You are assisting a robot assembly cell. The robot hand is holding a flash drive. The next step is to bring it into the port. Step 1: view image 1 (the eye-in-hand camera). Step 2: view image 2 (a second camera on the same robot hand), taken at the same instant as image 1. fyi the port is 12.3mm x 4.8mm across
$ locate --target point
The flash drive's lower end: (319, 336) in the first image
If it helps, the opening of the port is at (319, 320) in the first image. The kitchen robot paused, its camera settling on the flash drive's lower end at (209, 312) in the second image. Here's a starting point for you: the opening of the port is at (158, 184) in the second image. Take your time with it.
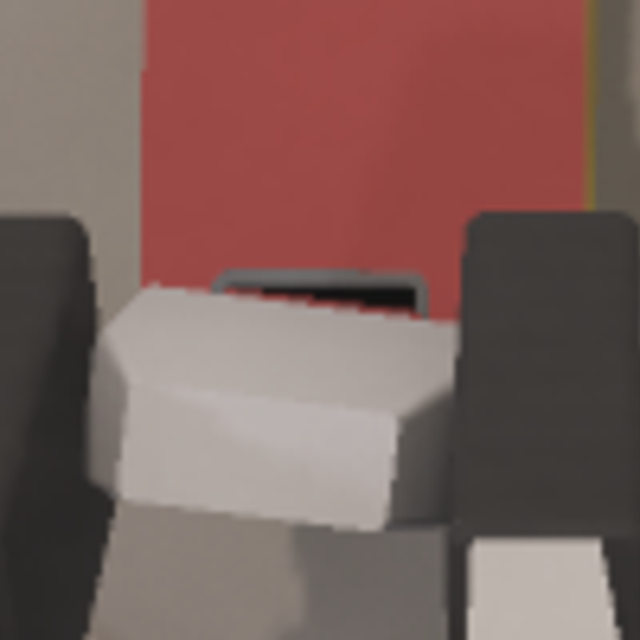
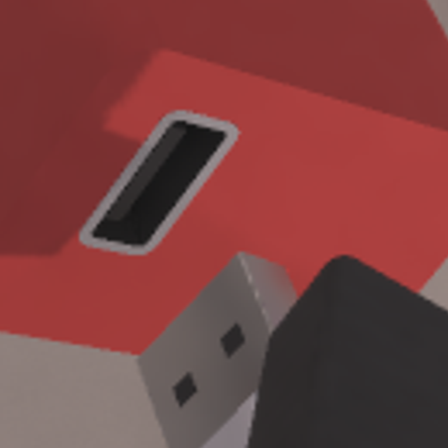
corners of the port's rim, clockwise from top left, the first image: (225, 282), (415, 284), (414, 358), (224, 356)
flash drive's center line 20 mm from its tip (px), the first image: (283, 407)
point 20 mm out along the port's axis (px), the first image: (286, 383)
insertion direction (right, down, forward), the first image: [-0.03, -0.03, 1.00]
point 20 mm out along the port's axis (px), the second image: (239, 387)
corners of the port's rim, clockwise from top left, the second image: (174, 118), (229, 132), (143, 247), (88, 236)
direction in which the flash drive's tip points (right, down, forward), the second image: [-0.40, -0.69, 0.61]
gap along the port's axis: 11.7 mm
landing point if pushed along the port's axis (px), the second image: (164, 197)
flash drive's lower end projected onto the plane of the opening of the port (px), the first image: (336, 303)
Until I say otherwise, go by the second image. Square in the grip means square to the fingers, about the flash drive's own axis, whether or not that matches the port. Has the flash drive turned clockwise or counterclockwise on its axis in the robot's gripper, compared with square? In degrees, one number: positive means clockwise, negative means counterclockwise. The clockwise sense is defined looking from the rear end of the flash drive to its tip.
8
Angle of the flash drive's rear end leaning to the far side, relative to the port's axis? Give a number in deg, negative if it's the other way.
0
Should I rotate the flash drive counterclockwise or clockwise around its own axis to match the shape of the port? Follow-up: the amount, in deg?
7° counterclockwise
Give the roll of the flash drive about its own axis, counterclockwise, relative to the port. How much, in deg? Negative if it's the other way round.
-7
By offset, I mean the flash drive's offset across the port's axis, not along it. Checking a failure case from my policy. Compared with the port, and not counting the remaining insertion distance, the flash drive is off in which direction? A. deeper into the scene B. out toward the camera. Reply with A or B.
A
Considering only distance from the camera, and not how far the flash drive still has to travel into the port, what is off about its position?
It is too far from the camera
